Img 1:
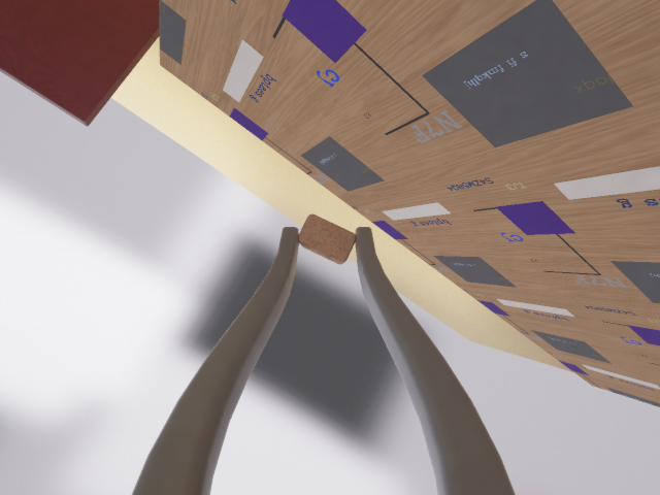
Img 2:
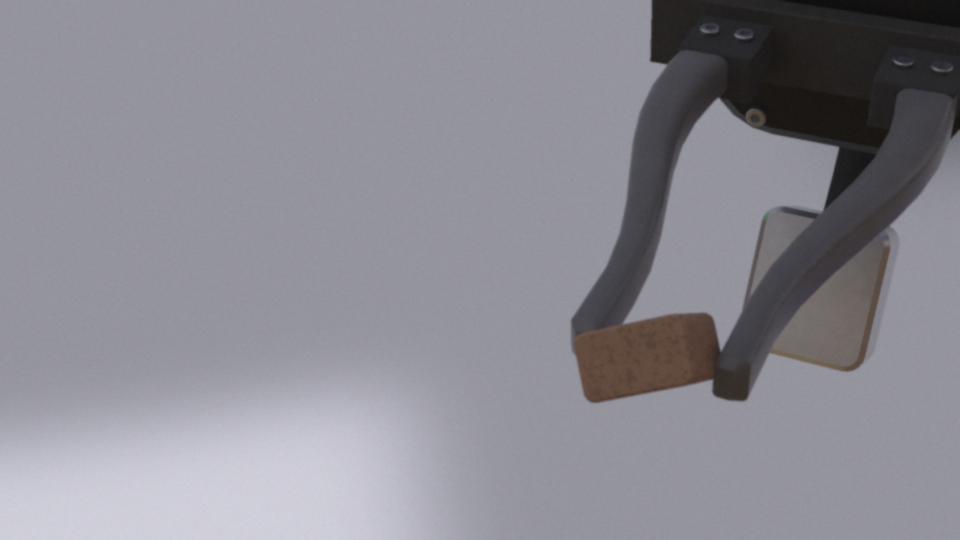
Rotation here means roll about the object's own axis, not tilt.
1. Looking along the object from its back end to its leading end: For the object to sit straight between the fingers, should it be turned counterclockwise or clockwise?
Counterclockwise

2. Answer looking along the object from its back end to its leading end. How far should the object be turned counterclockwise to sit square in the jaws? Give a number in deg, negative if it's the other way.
25

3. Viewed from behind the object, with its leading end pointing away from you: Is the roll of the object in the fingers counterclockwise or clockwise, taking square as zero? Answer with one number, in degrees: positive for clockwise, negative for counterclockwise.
25
